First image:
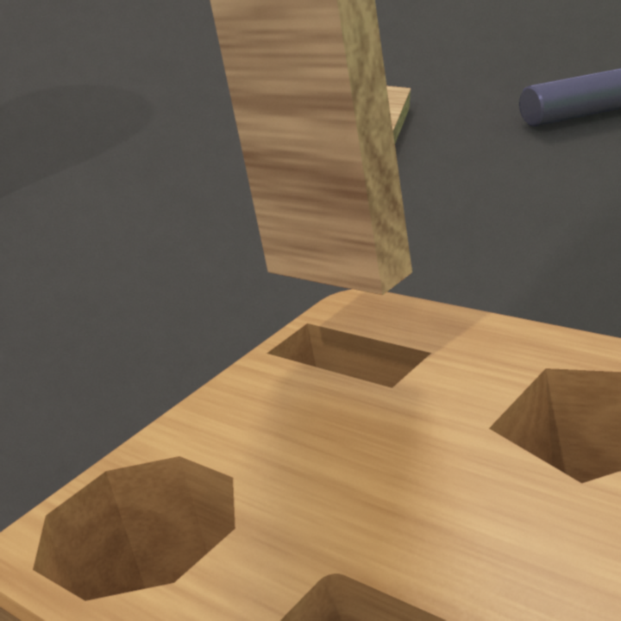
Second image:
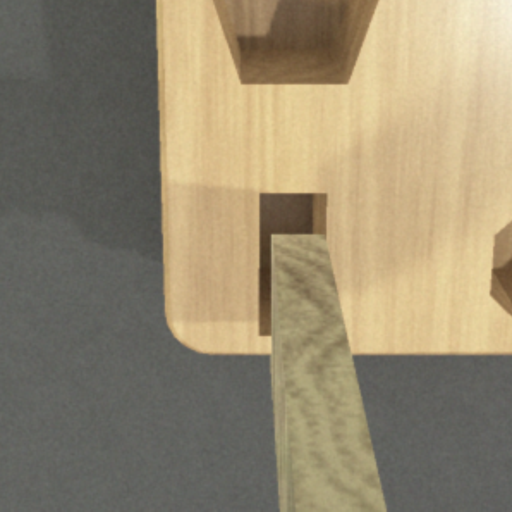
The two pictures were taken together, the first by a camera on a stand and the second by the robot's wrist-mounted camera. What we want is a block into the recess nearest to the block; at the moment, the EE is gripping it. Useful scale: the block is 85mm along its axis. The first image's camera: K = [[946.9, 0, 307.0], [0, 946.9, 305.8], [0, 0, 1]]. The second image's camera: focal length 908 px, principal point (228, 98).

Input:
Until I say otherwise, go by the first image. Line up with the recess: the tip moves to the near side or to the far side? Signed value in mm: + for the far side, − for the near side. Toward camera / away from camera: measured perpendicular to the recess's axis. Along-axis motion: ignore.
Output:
1

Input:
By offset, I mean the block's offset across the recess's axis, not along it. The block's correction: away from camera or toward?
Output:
Away from the camera.

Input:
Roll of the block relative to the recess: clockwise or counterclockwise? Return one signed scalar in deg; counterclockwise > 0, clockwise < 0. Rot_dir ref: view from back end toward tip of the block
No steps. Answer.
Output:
0
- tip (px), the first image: (338, 273)
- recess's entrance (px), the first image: (346, 353)
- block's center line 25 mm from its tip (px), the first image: (317, 158)
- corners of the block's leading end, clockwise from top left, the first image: (268, 273), (298, 253), (412, 273), (382, 296)
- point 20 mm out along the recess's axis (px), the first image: (331, 270)
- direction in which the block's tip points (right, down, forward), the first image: [0.17, 0.88, 0.45]
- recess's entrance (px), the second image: (292, 266)
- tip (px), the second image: (297, 303)
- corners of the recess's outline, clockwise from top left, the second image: (259, 193), (327, 192), (323, 335), (258, 336)
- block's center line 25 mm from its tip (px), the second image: (306, 374)
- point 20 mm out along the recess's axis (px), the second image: (298, 311)
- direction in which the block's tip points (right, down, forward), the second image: [0.01, -0.27, 0.96]
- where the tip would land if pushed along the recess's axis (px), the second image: (291, 260)
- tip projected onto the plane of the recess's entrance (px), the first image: (352, 354)

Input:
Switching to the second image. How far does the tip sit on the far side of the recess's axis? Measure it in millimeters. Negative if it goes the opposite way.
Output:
-1

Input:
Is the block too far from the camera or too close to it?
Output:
Too close to the camera, by 1 mm.
